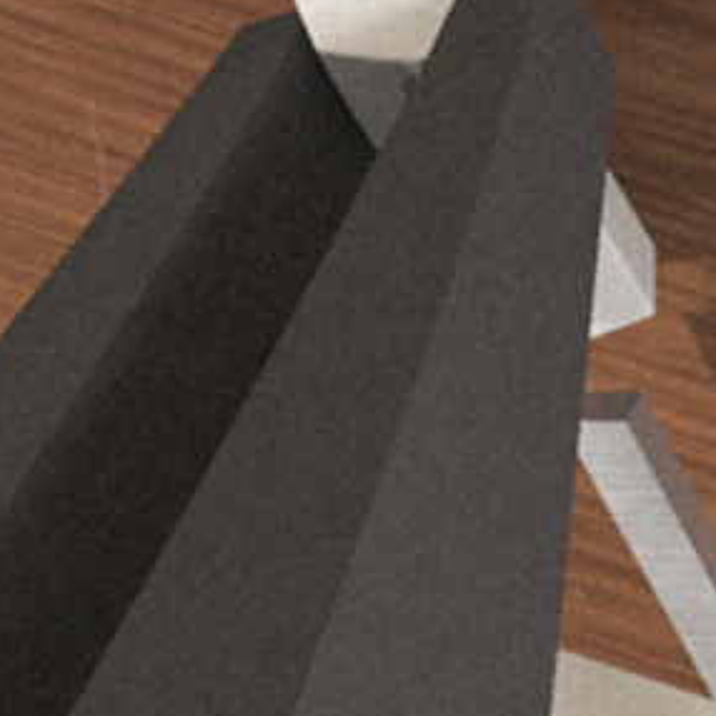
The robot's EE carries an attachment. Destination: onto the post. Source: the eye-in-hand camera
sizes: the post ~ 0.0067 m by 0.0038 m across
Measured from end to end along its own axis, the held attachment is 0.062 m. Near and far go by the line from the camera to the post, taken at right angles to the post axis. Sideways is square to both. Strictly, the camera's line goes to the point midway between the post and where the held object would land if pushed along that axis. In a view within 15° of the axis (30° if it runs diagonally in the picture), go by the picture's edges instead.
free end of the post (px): (601, 405)
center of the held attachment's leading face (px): (589, 304)
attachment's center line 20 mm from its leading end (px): (486, 140)
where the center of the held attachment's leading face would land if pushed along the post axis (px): (619, 361)
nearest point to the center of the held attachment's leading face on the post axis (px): (570, 349)
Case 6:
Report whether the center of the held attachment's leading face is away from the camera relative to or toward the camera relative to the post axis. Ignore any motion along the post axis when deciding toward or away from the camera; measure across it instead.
away
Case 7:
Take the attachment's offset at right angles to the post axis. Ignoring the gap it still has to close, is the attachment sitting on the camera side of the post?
No
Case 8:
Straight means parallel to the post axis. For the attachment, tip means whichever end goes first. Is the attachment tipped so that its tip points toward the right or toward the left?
Its tip points toward the right.
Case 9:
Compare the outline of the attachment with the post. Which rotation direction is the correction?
Clockwise
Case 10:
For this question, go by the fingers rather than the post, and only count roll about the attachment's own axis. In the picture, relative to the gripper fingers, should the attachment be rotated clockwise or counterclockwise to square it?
It should be rotated clockwise.
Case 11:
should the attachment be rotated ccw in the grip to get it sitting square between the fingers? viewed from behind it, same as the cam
no
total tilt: 4°
